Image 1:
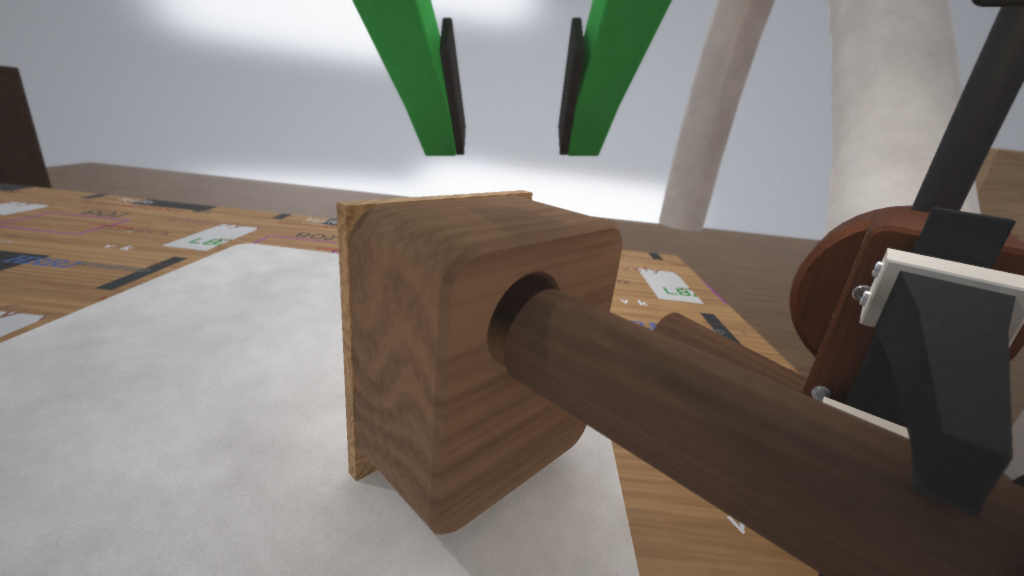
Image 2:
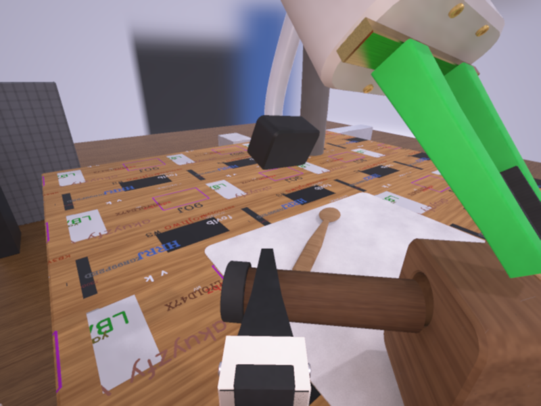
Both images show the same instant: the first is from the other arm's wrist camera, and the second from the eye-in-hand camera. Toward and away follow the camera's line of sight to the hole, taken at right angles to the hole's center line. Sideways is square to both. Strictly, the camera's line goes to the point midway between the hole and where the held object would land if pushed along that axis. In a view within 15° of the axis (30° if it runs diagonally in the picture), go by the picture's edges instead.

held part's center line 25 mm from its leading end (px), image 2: (364, 301)
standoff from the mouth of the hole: 3 mm
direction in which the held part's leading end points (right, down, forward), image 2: [1.00, 0.06, -0.07]
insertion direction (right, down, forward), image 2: [1.00, 0.06, -0.07]
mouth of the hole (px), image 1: (526, 322)
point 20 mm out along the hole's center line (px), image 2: (380, 294)
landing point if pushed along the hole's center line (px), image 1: (530, 330)
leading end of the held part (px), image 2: (413, 305)
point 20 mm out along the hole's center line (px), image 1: (587, 353)
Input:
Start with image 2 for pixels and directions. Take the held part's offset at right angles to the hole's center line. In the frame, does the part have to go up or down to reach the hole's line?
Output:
It has to go up in the frame.
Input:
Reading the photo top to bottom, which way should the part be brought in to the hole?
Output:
Toward the top
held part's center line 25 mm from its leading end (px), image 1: (618, 377)
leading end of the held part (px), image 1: (539, 335)
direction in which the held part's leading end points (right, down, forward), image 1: [-0.71, -0.32, 0.63]
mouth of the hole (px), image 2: (419, 297)
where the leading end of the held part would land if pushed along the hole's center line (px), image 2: (419, 305)
